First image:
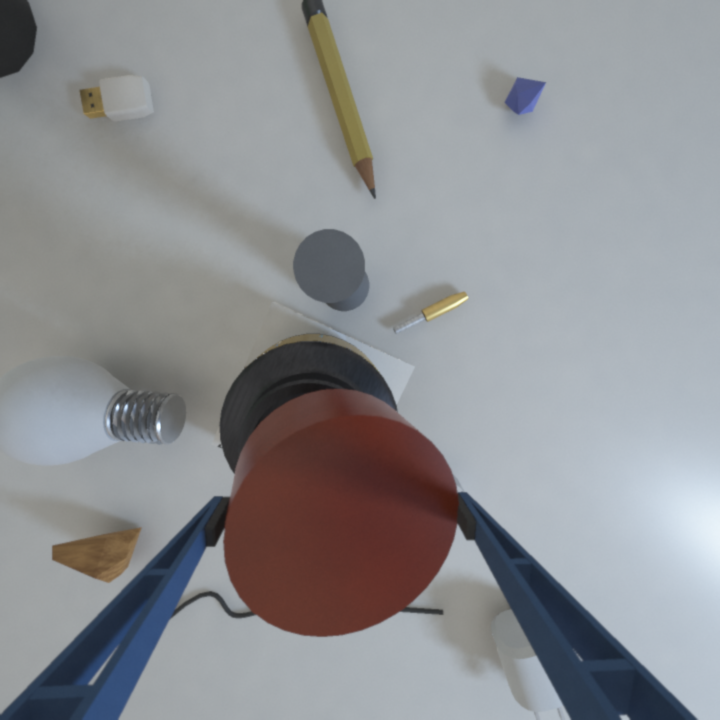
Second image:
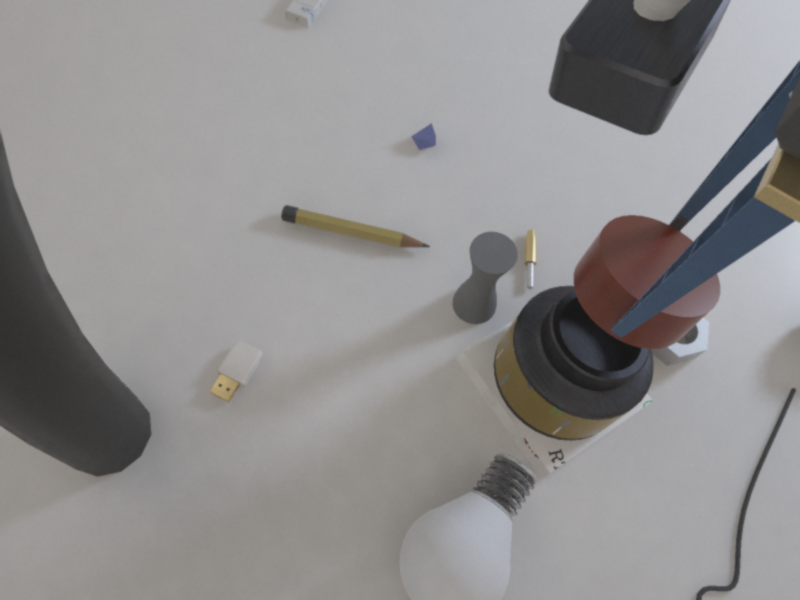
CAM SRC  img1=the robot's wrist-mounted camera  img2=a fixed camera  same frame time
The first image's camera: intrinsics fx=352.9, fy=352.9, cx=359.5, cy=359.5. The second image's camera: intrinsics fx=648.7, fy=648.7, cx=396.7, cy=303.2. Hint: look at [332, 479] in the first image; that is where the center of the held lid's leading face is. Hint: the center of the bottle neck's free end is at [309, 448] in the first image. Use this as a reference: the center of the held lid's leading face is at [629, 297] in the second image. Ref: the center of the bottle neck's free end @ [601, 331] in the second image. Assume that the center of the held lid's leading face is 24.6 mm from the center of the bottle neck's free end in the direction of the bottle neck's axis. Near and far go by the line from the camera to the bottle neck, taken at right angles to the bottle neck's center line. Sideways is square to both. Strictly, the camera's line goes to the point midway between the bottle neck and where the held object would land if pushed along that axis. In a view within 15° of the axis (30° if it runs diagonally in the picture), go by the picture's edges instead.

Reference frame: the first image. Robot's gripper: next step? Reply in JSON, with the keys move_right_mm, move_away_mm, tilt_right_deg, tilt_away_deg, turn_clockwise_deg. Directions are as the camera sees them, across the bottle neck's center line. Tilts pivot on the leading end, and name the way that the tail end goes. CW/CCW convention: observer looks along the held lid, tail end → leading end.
{"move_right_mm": -8.4, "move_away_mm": 0.1, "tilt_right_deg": -9, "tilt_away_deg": 0, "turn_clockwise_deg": 0}
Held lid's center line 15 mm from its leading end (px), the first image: [341, 505]
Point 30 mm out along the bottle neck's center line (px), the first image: [305, 488]
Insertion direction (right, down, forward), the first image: [-0.10, -0.16, 0.98]
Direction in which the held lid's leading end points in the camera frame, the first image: [-0.25, -0.16, 0.95]
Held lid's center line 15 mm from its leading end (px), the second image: [646, 278]
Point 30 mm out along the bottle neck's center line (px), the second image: [628, 303]
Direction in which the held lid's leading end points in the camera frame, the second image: [-0.25, 0.59, 0.77]
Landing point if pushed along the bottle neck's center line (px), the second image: [607, 320]
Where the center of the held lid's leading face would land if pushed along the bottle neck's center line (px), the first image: [331, 448]

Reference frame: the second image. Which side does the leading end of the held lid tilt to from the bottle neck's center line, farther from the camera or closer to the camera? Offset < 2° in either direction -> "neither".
Closer
